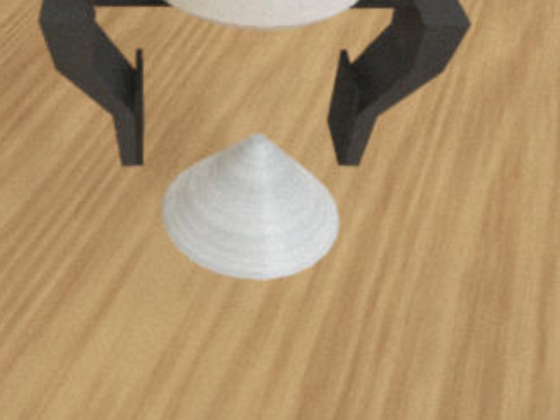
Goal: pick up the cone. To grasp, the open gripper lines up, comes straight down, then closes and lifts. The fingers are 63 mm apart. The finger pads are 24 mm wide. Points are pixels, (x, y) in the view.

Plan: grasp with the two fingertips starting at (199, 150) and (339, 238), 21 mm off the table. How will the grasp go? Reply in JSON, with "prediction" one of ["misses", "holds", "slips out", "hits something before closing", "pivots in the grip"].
{"prediction": "slips out"}
